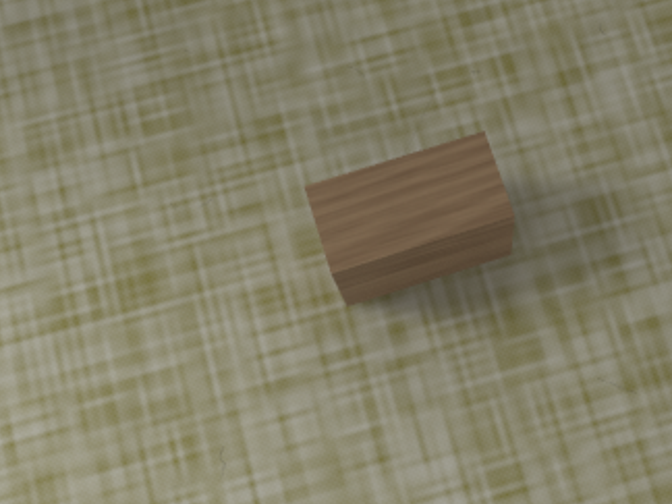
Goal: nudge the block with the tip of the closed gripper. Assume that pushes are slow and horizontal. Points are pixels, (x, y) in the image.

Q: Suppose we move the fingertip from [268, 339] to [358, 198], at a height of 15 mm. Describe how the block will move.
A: It slides, and turns clockwise by about 20° (seen from above).
